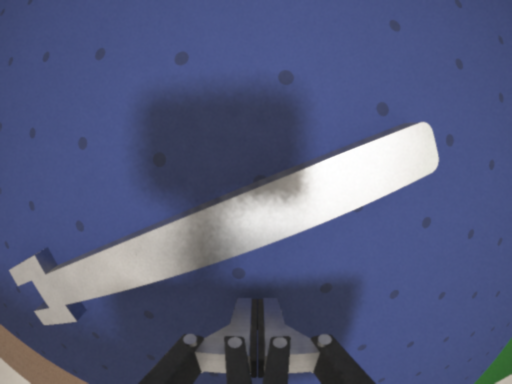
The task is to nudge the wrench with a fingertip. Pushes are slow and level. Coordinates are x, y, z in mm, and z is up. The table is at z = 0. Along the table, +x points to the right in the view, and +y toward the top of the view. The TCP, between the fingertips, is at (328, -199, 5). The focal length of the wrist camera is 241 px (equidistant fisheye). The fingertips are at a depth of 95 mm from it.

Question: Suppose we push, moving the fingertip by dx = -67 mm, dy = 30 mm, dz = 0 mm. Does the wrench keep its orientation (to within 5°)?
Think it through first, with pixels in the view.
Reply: The push goes from (257, 309) to (102, 241).
In the view, it goes mostly left.
The center of mass is at (134, 259).
The push's line passes through the center of mass.
Pushing left, through the center of mass, slides it with almost no turn.
Answer: Yes

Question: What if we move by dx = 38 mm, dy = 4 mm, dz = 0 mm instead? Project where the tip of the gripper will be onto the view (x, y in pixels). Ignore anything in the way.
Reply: (344, 297)
